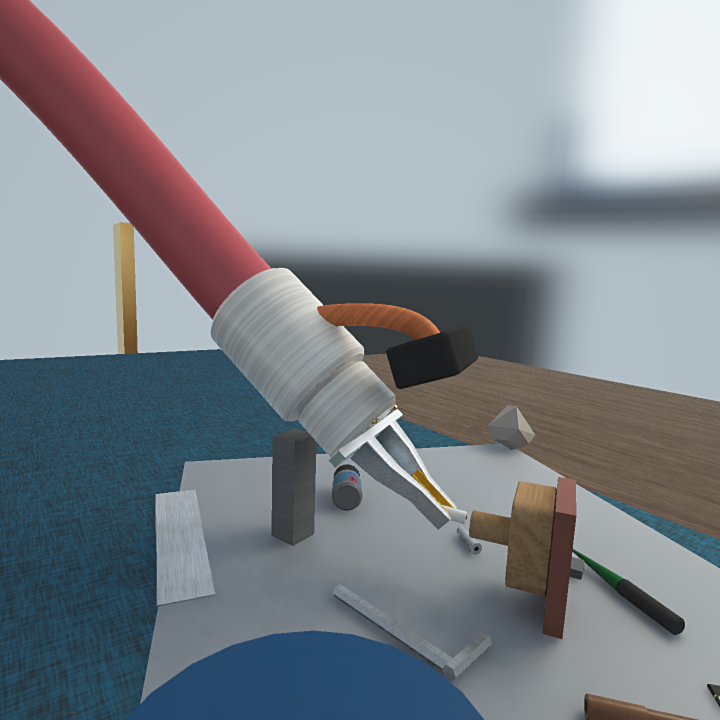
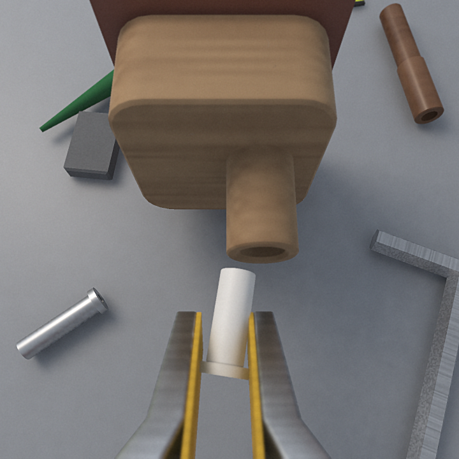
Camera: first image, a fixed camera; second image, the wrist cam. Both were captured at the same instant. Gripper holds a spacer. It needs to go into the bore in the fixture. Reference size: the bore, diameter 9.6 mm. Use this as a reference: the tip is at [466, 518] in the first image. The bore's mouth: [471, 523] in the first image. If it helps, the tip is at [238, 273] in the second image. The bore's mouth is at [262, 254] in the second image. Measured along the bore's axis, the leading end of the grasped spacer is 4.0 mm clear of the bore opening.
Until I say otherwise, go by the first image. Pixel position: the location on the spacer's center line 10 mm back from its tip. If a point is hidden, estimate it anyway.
[450, 513]
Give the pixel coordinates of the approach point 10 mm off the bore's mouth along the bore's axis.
[454, 519]
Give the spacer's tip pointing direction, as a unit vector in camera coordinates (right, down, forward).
[0.85, 0.12, -0.51]
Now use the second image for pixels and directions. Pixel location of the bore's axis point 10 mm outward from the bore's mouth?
[263, 302]
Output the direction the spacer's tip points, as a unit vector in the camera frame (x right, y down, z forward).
[0.15, -0.93, 0.34]
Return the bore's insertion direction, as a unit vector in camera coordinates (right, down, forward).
[0.00, -0.94, 0.34]
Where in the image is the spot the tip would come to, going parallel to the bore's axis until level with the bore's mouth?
[238, 254]
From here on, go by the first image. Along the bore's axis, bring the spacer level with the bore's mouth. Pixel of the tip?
[473, 519]
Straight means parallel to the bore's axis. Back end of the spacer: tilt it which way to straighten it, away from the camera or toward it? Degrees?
Toward the camera, 8°
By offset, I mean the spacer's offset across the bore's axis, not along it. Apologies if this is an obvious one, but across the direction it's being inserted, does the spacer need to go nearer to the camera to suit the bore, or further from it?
nearer
